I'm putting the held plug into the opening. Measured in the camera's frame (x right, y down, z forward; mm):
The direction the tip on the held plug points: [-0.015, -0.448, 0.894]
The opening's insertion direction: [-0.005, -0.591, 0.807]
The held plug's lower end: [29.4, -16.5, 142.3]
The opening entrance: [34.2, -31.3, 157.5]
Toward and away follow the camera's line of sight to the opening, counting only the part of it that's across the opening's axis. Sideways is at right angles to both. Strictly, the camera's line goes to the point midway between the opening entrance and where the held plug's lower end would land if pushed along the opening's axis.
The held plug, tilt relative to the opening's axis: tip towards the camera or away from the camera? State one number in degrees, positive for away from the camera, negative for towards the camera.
8

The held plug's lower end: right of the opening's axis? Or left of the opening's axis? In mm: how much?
left, 5.6 mm

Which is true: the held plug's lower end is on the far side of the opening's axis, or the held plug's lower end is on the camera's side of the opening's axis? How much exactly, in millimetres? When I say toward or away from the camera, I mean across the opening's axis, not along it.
far side, 0.6 mm

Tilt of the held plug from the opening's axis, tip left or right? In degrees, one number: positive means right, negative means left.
-5
